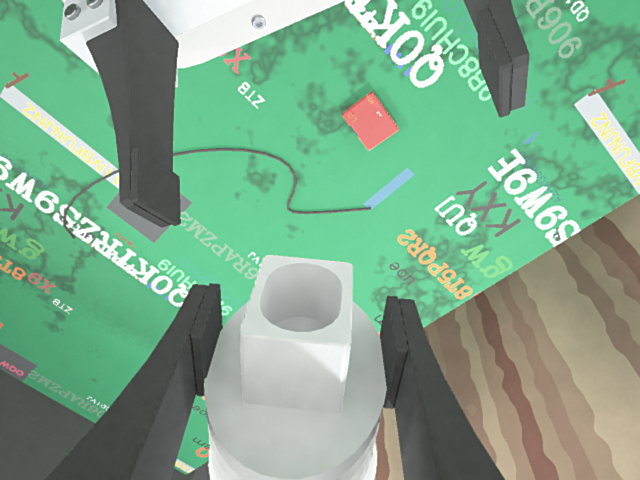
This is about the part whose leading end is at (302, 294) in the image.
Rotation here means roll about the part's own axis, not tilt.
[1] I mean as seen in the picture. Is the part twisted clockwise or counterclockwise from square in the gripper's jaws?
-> Clockwise
